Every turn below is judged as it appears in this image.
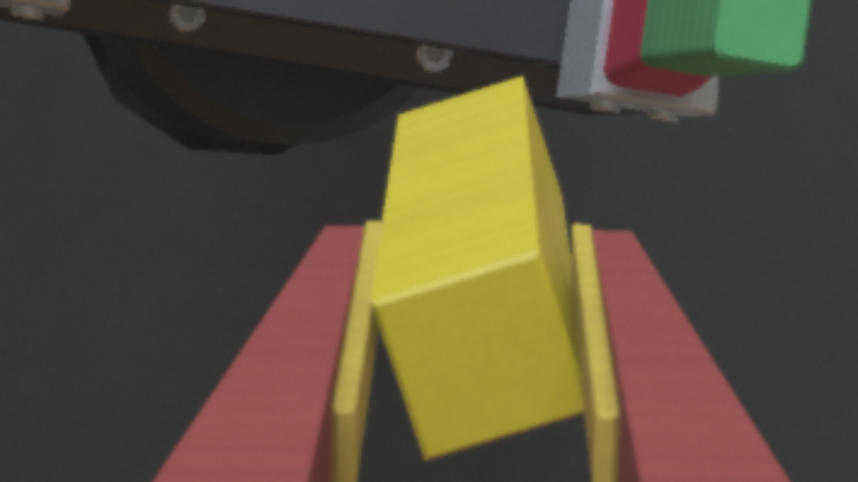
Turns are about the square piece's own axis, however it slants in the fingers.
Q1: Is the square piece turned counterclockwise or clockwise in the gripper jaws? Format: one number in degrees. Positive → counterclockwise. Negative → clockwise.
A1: 19
